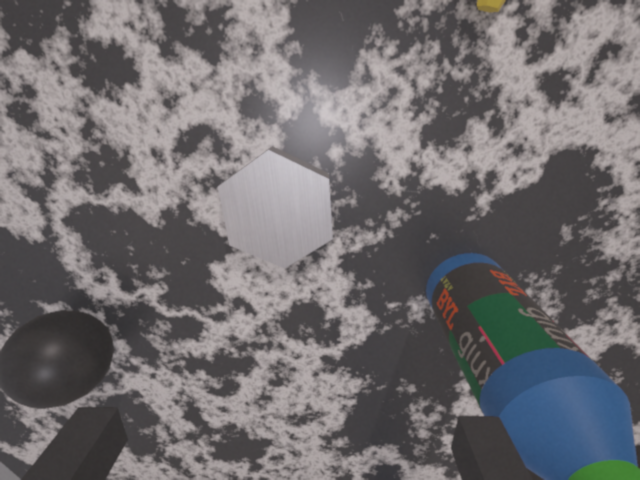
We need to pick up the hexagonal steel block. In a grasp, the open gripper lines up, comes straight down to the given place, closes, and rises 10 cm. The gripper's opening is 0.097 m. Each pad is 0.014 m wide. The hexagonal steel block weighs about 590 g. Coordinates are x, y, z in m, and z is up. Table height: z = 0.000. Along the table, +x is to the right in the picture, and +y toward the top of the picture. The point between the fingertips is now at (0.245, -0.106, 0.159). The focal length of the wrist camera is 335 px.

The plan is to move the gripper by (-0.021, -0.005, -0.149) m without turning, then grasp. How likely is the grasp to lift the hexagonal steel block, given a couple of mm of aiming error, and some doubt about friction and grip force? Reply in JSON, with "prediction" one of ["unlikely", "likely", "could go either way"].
{"prediction": "could go either way"}

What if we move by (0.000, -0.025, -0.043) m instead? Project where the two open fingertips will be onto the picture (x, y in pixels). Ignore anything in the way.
(192, 373) and (410, 377)

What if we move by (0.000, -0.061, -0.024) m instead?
(188, 469) and (411, 475)

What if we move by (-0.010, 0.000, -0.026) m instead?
(137, 357) and (400, 362)

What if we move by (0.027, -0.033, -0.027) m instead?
(245, 419) and (483, 425)
